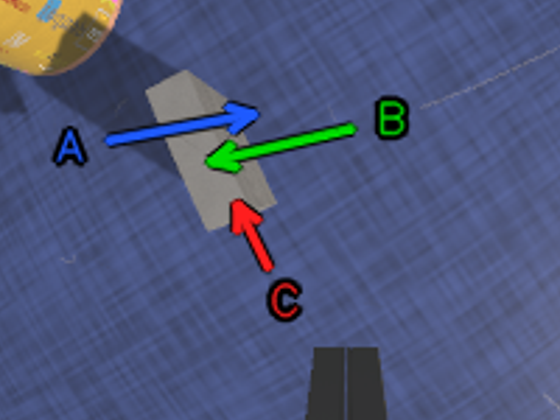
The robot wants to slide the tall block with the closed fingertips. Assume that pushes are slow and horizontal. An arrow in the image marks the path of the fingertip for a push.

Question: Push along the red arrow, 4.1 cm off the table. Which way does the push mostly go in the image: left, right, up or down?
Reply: up

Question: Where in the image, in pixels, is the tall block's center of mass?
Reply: [219, 154]

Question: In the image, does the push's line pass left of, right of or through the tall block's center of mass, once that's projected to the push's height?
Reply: Through it

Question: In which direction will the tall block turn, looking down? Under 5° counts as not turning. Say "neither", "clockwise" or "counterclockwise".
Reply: neither
